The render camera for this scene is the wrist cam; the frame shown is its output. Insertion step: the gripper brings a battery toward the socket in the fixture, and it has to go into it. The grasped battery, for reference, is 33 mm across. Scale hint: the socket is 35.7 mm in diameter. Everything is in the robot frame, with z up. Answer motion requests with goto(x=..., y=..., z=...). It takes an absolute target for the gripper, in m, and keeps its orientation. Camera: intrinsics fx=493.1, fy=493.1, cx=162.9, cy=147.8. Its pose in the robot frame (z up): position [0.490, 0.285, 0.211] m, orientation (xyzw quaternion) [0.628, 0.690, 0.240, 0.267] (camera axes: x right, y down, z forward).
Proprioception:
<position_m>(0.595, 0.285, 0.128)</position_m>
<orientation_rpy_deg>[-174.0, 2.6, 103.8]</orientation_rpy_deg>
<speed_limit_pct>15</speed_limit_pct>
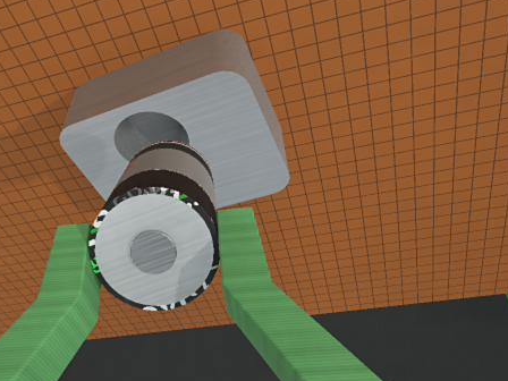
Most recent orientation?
[-174.0, 2.6, 103.8]
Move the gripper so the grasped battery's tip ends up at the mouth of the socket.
goto(x=0.618, y=0.276, z=0.080)
